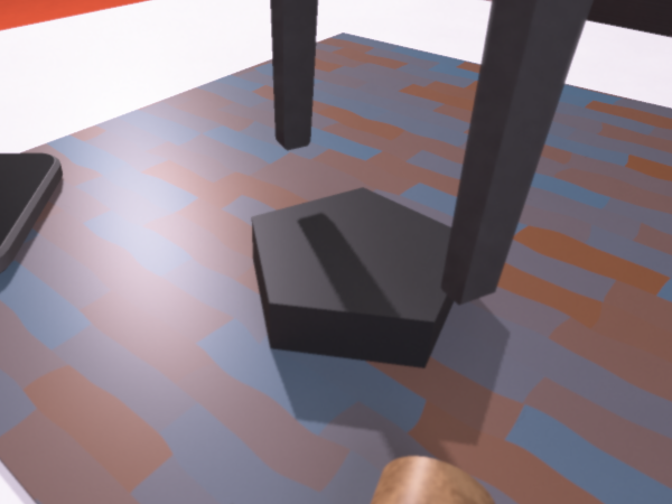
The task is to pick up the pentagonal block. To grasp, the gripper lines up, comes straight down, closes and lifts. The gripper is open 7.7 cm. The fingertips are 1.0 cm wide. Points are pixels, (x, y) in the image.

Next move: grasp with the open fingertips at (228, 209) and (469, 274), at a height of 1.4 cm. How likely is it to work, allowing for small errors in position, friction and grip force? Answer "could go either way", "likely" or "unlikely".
could go either way
